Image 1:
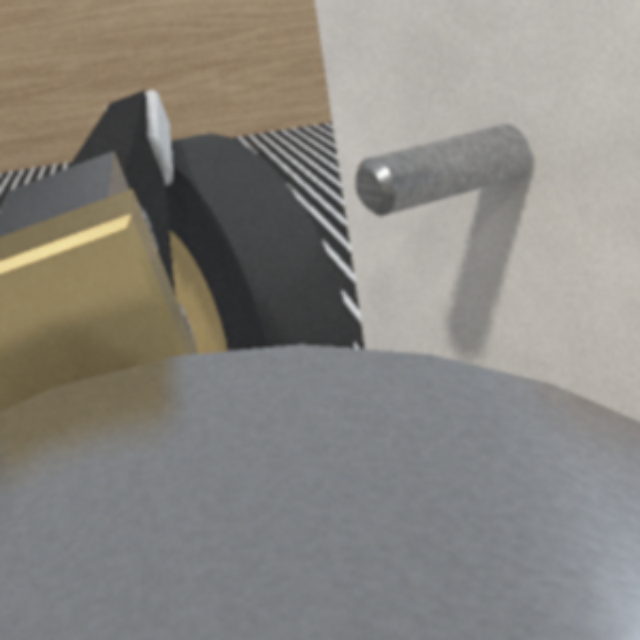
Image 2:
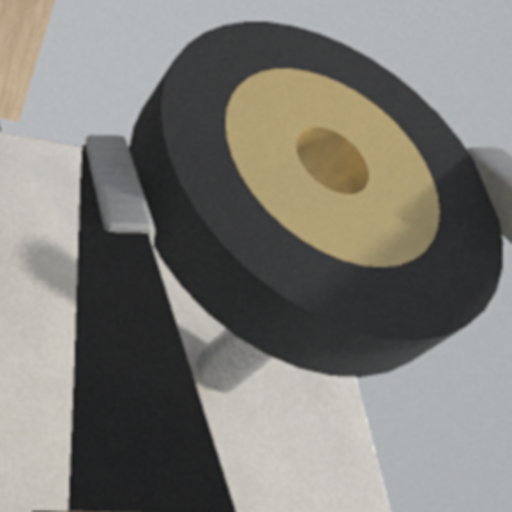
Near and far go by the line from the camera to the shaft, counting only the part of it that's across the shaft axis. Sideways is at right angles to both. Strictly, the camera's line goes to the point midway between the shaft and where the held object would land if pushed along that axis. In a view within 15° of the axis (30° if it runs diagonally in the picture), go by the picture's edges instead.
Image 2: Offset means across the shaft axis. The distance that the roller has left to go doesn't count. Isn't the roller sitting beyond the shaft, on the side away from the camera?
No
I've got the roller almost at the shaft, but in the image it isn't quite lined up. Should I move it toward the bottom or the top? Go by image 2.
bottom
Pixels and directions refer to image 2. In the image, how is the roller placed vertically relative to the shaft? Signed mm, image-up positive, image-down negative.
+11.8 mm
